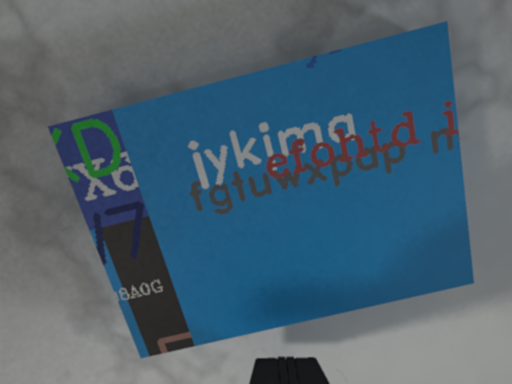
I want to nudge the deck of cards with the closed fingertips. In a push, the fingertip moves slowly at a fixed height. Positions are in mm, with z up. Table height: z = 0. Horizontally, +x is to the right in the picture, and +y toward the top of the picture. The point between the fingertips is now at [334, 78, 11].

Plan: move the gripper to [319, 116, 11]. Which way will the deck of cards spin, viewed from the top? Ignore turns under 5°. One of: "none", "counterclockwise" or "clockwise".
clockwise

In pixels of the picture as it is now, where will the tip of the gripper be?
[232, 252]

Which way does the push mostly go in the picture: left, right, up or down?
up

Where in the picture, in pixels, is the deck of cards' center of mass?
[273, 199]

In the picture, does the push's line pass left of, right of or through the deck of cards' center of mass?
Left of it
